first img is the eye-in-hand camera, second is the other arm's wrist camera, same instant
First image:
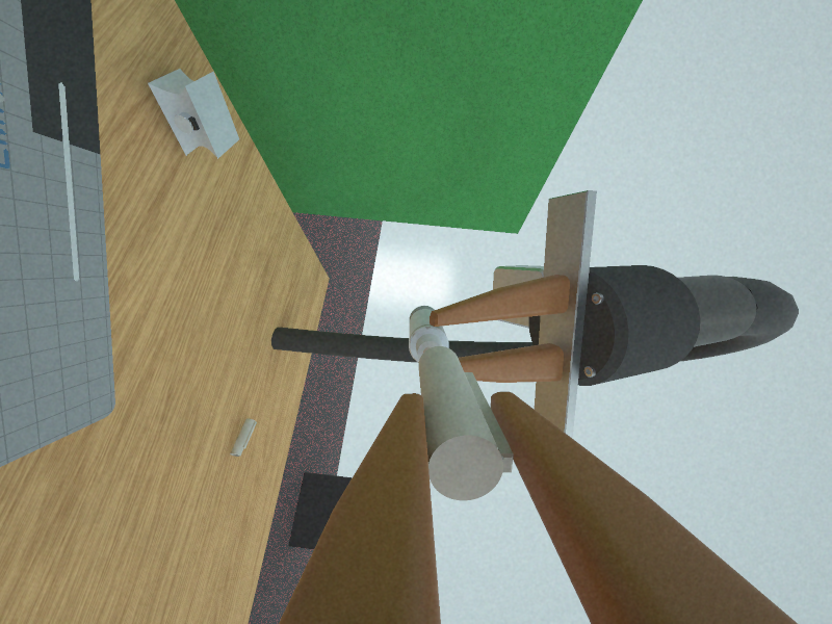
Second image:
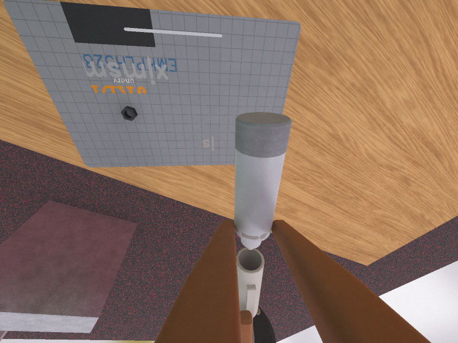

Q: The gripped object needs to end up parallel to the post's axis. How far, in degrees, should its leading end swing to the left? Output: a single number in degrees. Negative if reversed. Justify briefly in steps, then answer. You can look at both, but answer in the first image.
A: Leading end at (438,365)
30 mm back along its center line: (451,412)
If it were straight, that would be at (449,409)
The difference has a component of 1.2 px to the right
At about 4.04 px/mm, that's 1.2 / 4.04 = 0.3 mm
Its tail end leans asin(0.3 / 30) = 1° that way, so its leading end points to the left
Answer: -1
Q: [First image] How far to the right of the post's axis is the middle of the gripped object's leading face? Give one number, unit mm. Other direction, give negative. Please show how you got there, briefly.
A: Leading end at (438,365), post at (431,358)
Gap along the axis ≈ 6.5 mm
Pushed straight on, it lands at (437,358)
Its miss has a component of 5.9 px to the right
Scale that way ≈ 2.75 px/mm
Offset = 5.9 / 2.75 = 2.1 mm
Answer: 2.1
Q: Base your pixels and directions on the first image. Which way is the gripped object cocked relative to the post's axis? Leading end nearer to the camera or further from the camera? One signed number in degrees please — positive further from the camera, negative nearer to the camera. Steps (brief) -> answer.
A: If it were straight, the gripped object would be seen about 22° from end-on
It's seen about 23° from end-on
Its tail end leans 23 - 22 = 1° further from the camera, so its leading end points nearer to the camera
Answer: -1
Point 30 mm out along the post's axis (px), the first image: (438,397)
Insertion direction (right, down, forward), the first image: [-0.01, -0.20, 0.98]
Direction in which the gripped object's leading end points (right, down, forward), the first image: [-0.03, -0.22, 0.98]
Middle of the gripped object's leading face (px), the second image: (250,259)
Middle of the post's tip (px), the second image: (250,246)
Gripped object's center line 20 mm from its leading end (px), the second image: (248,280)
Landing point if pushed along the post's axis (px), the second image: (251,251)
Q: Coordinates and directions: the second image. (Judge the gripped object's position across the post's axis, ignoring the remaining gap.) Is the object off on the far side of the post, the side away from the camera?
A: No
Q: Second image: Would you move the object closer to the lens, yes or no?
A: No
